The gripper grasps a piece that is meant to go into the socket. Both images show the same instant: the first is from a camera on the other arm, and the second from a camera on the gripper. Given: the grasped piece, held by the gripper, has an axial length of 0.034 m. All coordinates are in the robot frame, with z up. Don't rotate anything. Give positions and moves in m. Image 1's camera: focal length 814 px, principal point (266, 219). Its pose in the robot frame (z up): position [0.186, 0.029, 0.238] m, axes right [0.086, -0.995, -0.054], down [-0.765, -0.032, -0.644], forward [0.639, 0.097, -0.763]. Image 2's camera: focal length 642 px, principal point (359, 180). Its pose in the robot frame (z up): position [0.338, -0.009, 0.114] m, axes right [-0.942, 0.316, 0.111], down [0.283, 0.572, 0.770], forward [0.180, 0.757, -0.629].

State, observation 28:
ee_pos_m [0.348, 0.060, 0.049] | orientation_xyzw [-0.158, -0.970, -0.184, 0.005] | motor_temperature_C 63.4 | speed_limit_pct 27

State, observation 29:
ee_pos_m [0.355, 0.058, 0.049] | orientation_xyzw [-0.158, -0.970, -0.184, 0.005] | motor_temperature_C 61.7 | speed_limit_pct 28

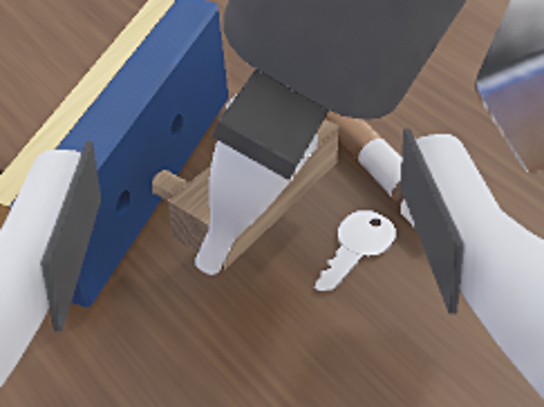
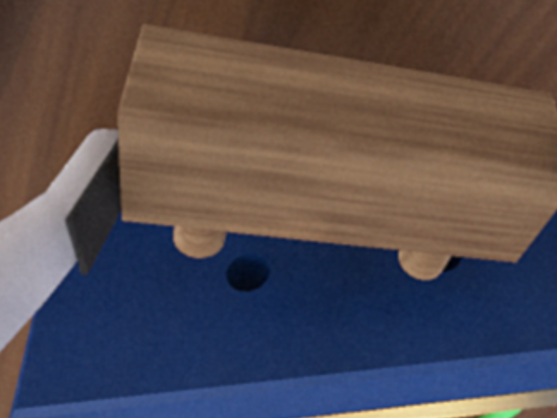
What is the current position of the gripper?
[0.355, 0.058, 0.049]

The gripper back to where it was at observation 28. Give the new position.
[0.348, 0.060, 0.049]
